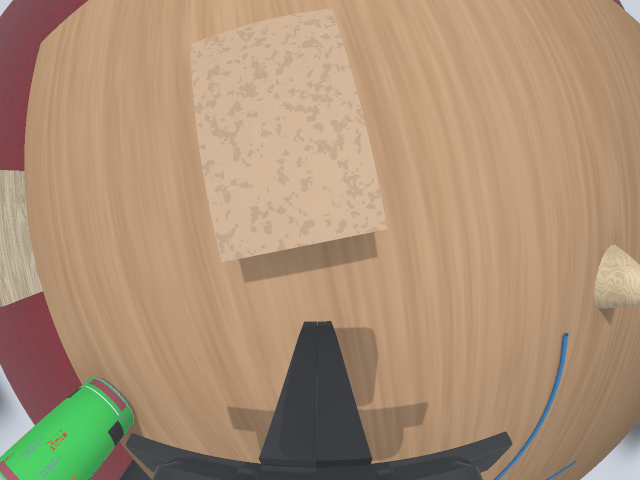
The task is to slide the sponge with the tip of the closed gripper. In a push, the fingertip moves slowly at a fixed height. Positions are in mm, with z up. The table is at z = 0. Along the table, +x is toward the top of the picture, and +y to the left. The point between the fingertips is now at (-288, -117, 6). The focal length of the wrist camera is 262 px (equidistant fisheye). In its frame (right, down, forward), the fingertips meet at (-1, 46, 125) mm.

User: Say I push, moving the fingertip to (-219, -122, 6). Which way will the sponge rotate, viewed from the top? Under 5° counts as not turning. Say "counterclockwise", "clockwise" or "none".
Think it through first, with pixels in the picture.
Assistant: The push goes from (318, 331) to (329, 191).
In the picture, it goes mostly up.
The center of mass is at (281, 127). Projected to the push's height, it's at (283, 132).
The push's line passes right of the center of mass.
Pushing up, right of the center of mass, turns it counterclockwise.
Answer: counterclockwise
